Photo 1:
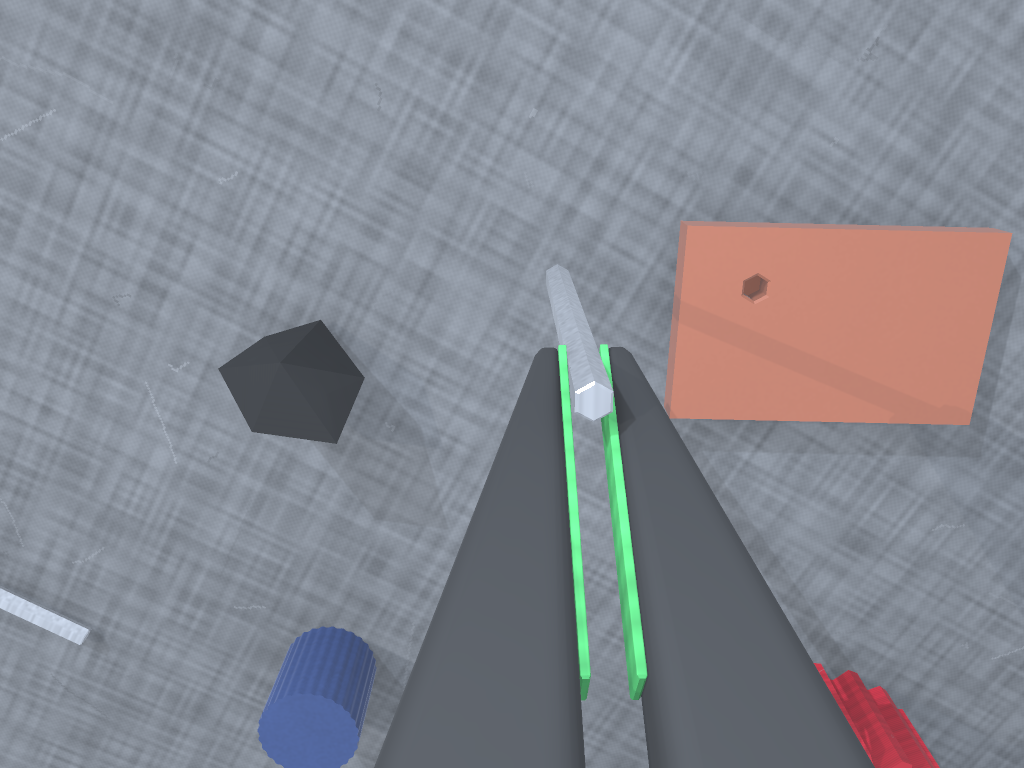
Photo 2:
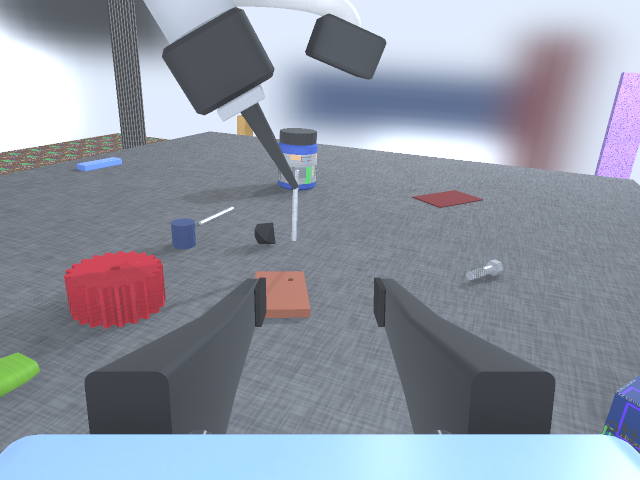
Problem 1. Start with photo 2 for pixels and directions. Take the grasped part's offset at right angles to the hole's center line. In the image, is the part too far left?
No
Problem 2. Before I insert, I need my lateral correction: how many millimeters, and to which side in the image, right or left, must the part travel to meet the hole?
1.9 mm, left
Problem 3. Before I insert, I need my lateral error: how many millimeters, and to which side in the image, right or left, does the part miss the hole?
1.9 mm, right
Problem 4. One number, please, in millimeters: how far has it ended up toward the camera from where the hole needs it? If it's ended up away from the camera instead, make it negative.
-31.2 mm
